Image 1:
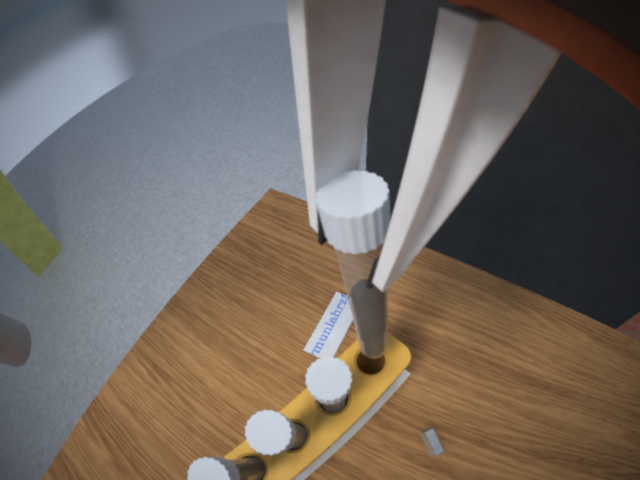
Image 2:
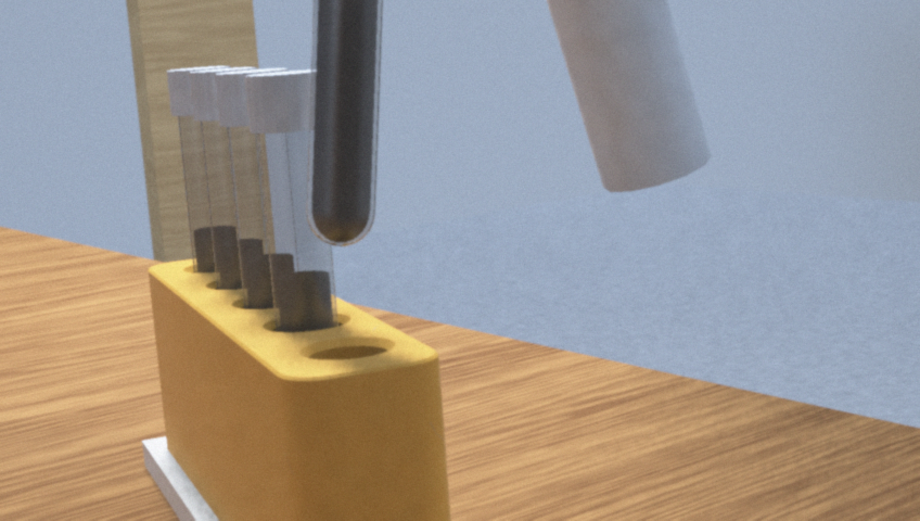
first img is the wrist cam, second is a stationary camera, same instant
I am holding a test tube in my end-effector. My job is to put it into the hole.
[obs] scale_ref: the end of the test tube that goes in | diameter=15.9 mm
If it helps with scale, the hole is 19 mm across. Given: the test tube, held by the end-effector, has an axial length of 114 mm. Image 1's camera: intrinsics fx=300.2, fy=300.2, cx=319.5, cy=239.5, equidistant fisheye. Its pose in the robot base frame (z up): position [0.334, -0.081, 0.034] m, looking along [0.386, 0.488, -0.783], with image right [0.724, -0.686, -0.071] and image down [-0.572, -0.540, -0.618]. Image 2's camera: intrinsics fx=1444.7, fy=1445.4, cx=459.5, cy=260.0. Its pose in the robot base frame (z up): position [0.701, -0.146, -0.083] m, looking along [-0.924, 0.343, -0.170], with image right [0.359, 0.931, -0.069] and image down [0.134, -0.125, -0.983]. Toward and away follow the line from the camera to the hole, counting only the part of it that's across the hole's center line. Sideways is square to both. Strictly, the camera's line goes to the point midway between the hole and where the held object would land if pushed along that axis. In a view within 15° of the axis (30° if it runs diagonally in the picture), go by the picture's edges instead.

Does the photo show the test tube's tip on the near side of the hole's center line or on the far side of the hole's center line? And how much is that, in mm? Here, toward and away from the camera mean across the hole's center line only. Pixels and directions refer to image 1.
far side, 0.1 mm

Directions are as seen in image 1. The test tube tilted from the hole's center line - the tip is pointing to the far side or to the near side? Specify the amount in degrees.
near side, 1 degree

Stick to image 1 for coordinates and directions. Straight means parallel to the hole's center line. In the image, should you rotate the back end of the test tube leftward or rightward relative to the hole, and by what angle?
Rightward, 8°

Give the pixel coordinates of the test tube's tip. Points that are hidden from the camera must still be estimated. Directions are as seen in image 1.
(374, 349)

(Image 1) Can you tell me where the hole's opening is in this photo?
(371, 360)

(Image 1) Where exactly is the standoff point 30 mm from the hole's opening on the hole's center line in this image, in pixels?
(375, 346)

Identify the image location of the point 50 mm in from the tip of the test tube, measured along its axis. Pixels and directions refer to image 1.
(369, 308)

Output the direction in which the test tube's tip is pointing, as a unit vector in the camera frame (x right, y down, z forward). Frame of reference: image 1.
[0.20, 0.66, 0.73]

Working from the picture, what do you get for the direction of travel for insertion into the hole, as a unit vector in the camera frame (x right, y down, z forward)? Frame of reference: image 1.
[0.07, 0.62, 0.78]

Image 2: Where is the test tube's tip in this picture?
(339, 245)

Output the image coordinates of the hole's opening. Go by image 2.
(347, 348)

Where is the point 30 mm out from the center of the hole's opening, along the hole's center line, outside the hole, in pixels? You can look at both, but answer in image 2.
(336, 221)

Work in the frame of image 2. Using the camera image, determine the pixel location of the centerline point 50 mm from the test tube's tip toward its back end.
(347, 26)

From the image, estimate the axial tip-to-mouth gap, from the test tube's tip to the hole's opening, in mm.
24.2 mm

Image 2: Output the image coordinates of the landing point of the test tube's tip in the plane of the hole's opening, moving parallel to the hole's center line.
(348, 347)

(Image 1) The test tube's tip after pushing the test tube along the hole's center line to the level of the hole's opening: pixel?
(371, 360)
